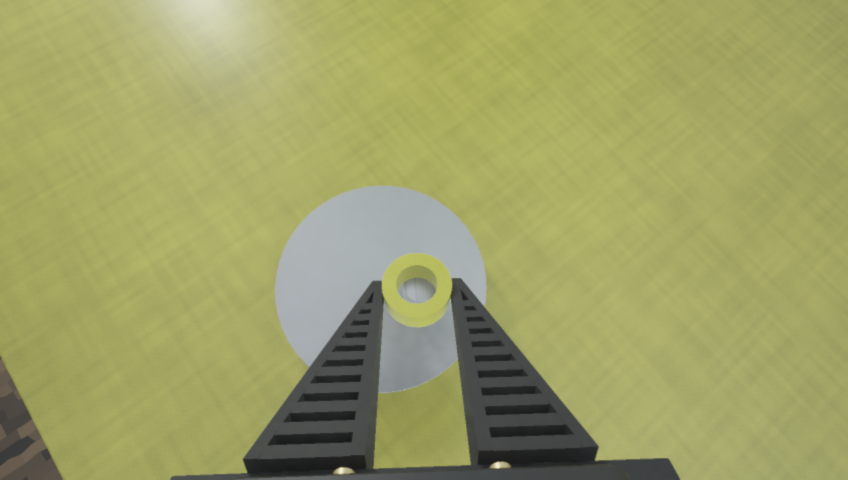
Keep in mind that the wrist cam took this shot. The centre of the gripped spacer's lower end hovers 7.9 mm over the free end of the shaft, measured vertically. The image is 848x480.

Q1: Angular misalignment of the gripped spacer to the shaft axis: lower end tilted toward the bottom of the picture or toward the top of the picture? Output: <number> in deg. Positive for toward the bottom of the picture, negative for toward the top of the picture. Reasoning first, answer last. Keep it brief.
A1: Lower end at (417, 295)
10 mm back along its center line: (416, 285)
If it were straight, that would be at (418, 290)
The difference has a component of 5.0 px toward the top of the picture
At about 2.64 px/mm, that's 5.0 / 2.64 = 1.9 mm
Its top leans asin(1.9 / 10) = 11° that way, so its lower end points toward the bottom of the picture
Answer: +11
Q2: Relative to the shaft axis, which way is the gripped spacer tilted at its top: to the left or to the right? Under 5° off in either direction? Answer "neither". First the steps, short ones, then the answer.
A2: Lower end at (417, 295)
10 mm back along its center line: (416, 285)
If it were straight, that would be at (418, 290)
The difference has a component of 1.4 px to the left
At about 2.68 px/mm, that's 1.4 / 2.68 = 0.5 mm
Its top leans asin(0.5 / 10) = 3° that way, so its lower end points to the right
Answer: neither
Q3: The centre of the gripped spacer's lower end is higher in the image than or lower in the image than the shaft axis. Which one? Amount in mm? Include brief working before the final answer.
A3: Lower end at (417, 295), shaft at (420, 284)
Gap along the axis ≈ 7.9 mm
Pushed straight on, it lands at (416, 299)
Its miss has a component of 14.4 px toward the bottom of the picture
Scale that way ≈ 2.39 px/mm
Offset = 14.4 / 2.39 = 6.0 mm
Answer: lower, 6.0 mm
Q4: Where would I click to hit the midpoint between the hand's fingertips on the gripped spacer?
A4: (416, 283)
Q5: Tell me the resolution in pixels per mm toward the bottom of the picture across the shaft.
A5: 2.4
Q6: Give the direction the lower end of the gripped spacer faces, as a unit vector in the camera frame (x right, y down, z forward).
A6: [0.00, 0.49, 0.87]
